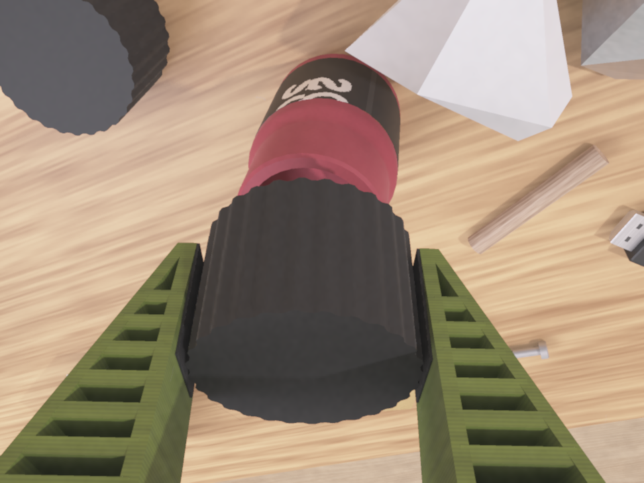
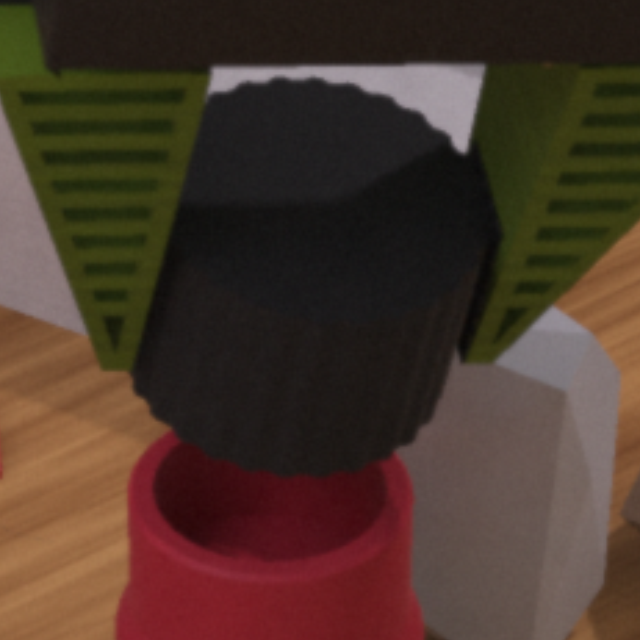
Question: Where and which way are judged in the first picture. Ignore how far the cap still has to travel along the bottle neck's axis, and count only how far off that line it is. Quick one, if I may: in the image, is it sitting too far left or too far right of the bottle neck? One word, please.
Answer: right

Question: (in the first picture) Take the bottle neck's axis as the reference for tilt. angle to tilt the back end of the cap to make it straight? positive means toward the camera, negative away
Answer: +11°

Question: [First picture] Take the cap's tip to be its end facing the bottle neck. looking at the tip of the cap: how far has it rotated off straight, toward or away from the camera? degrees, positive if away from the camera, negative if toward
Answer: -11°

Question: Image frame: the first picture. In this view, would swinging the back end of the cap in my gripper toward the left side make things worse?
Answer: No

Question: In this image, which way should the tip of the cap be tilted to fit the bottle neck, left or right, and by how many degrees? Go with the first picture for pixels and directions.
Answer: Right, 9 degrees

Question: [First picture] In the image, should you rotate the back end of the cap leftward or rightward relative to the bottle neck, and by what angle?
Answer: Leftward, 9°

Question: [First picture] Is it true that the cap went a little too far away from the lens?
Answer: No
